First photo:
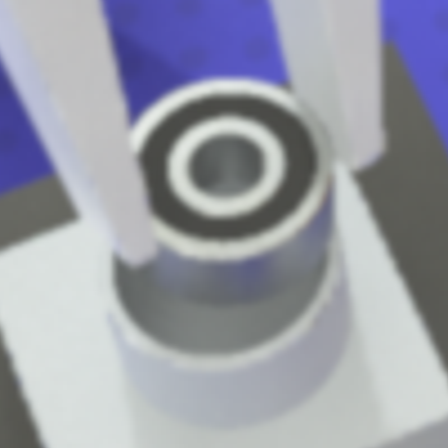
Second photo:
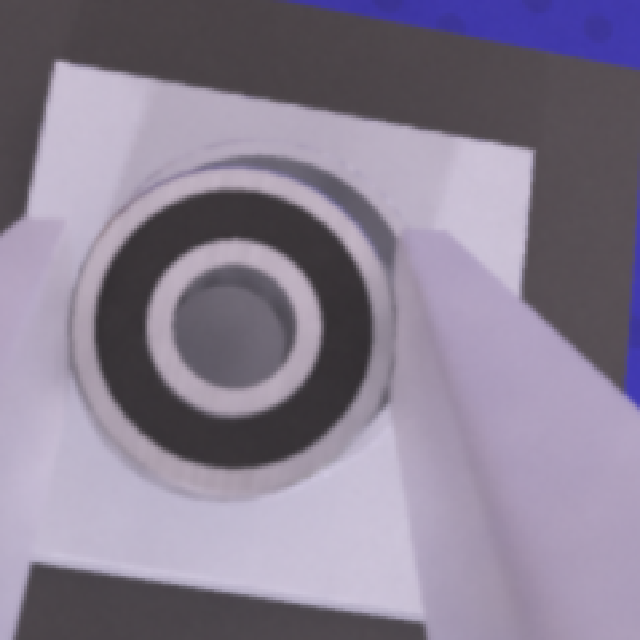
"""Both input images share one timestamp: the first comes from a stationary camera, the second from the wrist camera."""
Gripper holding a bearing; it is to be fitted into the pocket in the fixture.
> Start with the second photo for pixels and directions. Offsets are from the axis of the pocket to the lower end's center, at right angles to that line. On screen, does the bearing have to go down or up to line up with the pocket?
Up
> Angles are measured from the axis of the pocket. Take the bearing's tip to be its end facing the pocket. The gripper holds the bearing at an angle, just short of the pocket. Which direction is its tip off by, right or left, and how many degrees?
Right, 5 degrees
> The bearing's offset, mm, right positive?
-3.5 mm
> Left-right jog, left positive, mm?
-3.5 mm
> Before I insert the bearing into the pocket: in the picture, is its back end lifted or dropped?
Dropped
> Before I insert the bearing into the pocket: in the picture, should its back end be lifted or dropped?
Lifted
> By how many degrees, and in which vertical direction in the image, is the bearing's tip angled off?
2° up
